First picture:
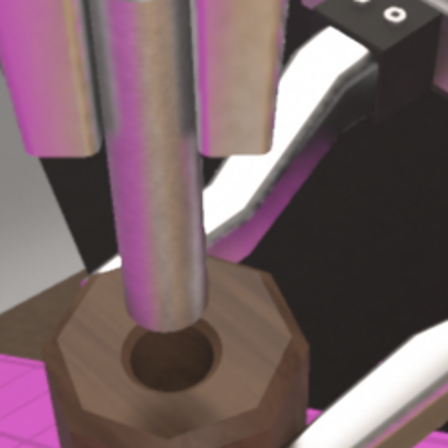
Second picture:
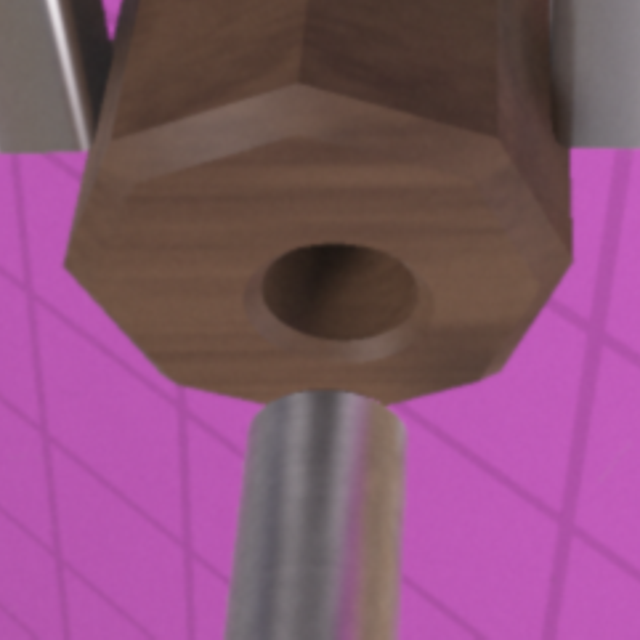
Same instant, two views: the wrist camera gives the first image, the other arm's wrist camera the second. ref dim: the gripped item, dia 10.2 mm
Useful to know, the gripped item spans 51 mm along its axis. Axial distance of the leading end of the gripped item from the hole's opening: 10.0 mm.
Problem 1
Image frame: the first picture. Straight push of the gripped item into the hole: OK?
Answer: Yes. It's lined up and straight, so slide it straight in.
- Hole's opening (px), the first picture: (171, 351)
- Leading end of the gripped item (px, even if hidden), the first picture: (167, 301)
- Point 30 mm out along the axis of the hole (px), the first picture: (157, 186)
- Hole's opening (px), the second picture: (339, 305)
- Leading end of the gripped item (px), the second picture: (328, 430)
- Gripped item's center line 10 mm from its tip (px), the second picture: (317, 572)
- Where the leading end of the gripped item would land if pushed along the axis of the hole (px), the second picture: (339, 305)
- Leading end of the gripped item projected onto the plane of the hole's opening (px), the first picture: (171, 351)
